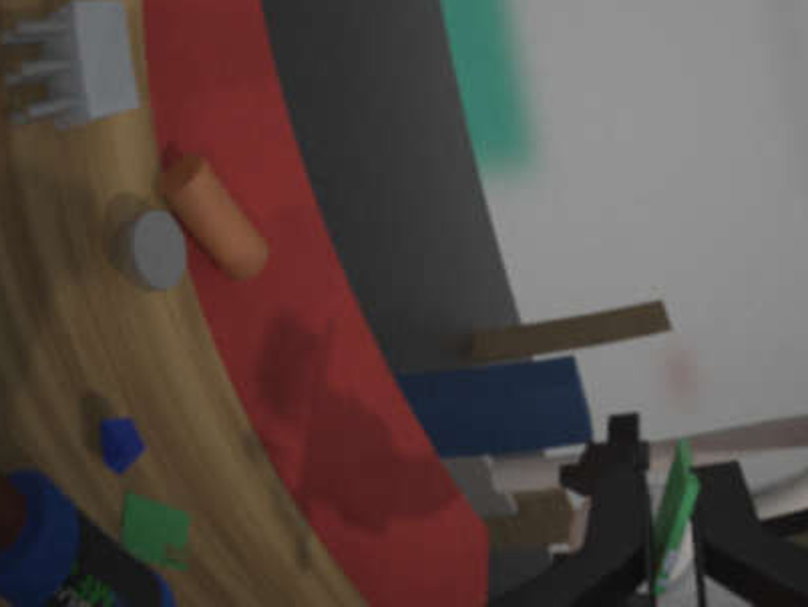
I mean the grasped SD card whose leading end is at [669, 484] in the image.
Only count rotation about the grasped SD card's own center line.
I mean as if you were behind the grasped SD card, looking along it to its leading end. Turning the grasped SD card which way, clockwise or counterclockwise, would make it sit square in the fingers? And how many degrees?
counterclockwise, 18.1°
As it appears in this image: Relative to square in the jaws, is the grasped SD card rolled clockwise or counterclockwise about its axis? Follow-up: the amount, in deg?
clockwise, 18.1°
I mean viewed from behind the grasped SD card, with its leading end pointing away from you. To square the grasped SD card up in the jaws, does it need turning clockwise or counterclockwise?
counterclockwise
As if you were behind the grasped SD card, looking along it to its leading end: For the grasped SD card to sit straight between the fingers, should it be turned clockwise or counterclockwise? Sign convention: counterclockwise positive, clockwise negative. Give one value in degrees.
18.1
